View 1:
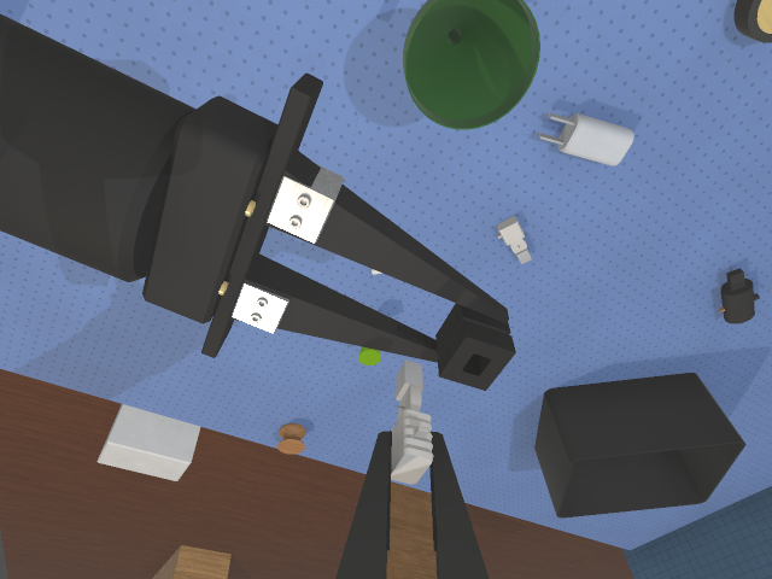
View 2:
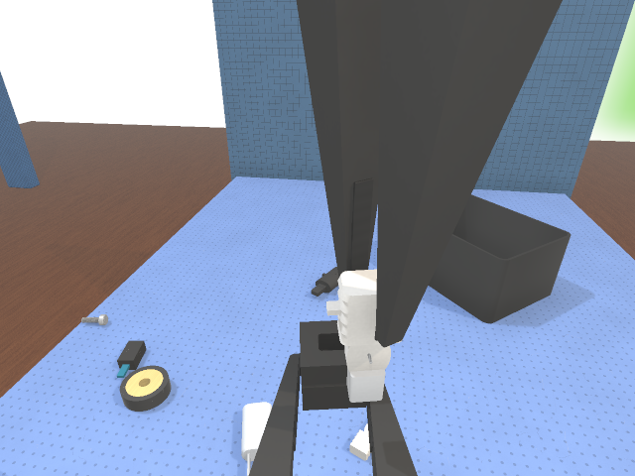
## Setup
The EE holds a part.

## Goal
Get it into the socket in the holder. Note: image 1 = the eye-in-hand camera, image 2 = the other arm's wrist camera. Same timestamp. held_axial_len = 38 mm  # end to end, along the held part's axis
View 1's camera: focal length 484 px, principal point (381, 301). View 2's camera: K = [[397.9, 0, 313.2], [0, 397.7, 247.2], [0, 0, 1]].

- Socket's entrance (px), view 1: (476, 365)
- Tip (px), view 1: (409, 370)
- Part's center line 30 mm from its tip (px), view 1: (410, 444)
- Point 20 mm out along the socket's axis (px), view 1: (484, 410)
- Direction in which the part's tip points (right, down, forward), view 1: [0.04, -0.62, 0.79]
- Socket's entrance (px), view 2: (332, 341)
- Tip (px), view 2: (364, 391)
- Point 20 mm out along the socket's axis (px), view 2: (333, 295)
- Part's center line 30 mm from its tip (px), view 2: (371, 309)
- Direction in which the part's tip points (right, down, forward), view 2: [0.02, 0.82, 0.57]
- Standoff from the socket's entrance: 5.5 mm
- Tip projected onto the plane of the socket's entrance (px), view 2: (363, 403)
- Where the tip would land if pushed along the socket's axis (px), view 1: (408, 358)
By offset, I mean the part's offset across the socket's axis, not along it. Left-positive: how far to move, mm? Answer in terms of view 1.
-23.3 mm
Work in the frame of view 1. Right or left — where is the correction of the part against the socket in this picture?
Right
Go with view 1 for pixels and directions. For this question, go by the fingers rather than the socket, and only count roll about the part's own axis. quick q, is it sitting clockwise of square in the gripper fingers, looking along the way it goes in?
yes
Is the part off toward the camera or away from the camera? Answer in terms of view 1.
toward the camera
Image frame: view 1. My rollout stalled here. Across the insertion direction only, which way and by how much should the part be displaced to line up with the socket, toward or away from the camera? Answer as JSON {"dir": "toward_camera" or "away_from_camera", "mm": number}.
{"dir": "away_from_camera", "mm": 5.6}
